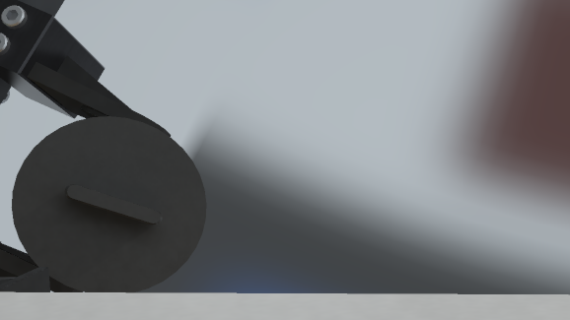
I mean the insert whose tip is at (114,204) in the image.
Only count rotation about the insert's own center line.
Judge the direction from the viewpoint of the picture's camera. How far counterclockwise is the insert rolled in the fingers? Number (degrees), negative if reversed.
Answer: 9
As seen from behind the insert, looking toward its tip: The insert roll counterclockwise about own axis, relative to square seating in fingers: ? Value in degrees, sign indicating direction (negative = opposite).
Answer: -9
